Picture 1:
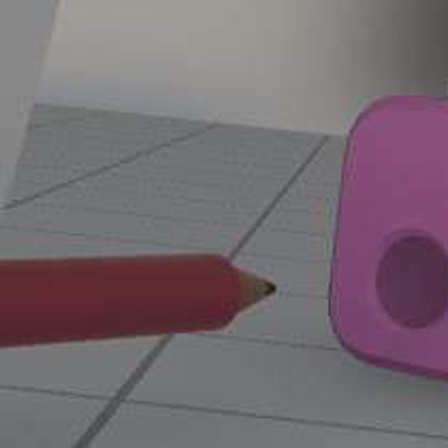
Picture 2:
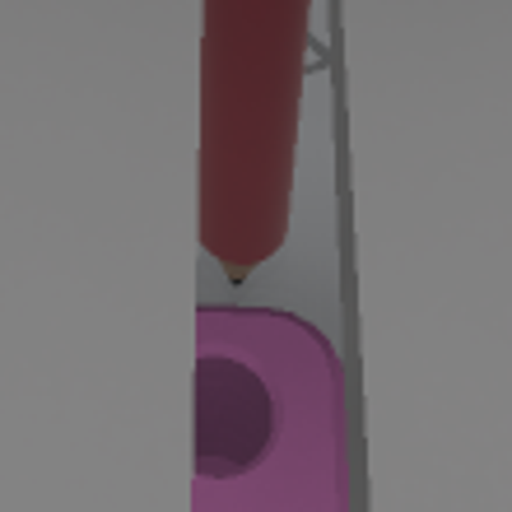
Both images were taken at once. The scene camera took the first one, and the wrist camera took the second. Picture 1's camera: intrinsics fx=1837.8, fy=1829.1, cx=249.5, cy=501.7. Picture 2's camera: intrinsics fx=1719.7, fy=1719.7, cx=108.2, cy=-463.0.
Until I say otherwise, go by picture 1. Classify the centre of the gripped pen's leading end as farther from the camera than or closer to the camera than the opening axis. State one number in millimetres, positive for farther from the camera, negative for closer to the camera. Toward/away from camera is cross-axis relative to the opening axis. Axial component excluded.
1.2
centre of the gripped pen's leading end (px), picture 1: [273, 288]
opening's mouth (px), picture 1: [409, 282]
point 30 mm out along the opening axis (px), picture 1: [278, 291]
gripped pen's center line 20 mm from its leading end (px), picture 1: [171, 294]
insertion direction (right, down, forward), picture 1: [0.63, -0.13, 0.77]
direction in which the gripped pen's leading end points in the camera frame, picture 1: [0.63, -0.13, 0.77]
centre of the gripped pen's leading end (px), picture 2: [236, 281]
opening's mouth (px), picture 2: [216, 408]
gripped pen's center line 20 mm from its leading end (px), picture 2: [242, 178]
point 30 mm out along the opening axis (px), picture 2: [224, 276]
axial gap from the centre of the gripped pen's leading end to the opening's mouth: 29.4 mm
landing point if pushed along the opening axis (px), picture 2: [227, 410]
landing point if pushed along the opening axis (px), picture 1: [402, 280]
